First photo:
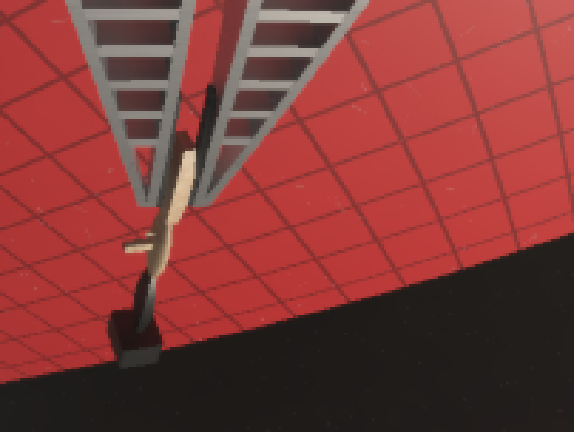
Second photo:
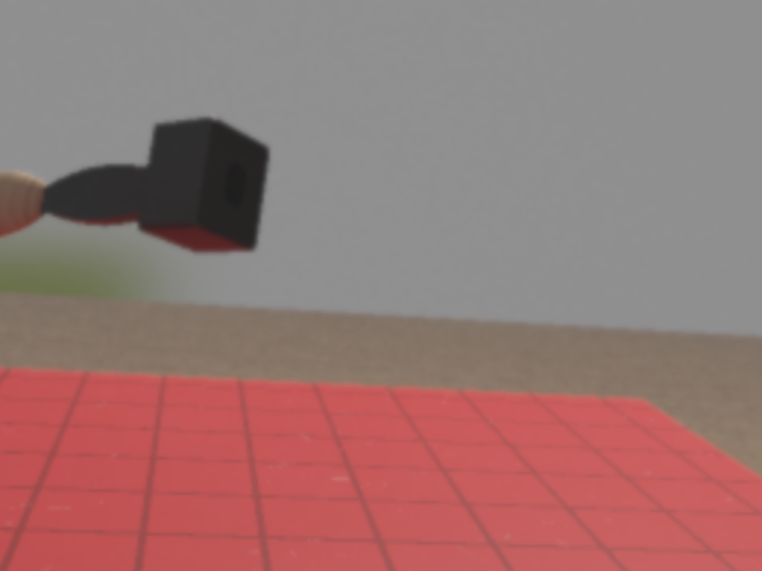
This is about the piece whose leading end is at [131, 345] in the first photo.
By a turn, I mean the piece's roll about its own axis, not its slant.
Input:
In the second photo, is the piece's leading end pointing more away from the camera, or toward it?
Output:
toward

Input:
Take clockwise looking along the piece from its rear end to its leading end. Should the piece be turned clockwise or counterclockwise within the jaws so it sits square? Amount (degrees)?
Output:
12° clockwise

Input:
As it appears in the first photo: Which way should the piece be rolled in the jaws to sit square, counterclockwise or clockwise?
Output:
clockwise
